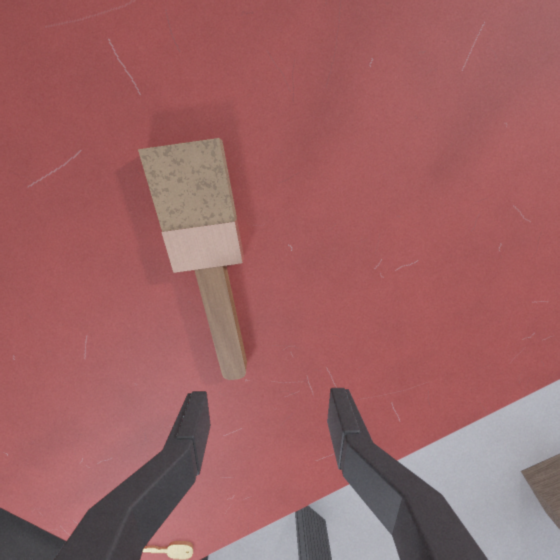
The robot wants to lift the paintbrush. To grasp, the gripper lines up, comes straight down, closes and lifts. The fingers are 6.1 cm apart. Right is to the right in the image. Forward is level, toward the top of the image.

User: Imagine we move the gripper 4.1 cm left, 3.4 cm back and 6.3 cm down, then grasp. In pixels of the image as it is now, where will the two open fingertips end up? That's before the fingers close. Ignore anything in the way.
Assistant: (176, 377) and (256, 375)

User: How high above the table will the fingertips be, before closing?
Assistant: 0.8 cm

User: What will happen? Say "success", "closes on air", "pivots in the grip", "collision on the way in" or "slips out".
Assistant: success

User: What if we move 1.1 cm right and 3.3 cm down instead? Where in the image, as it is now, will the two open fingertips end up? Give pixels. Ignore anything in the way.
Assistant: (237, 364) and (334, 362)

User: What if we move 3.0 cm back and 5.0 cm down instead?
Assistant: (227, 383) and (311, 380)

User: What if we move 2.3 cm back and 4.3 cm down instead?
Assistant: (224, 384) and (313, 381)

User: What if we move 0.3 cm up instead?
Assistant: (208, 413) and (329, 409)

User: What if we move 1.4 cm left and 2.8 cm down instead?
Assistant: (194, 371) and (295, 369)

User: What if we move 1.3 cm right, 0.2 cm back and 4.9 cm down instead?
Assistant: (243, 352) and (332, 350)

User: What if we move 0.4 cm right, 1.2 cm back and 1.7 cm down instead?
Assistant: (223, 400) and (326, 397)
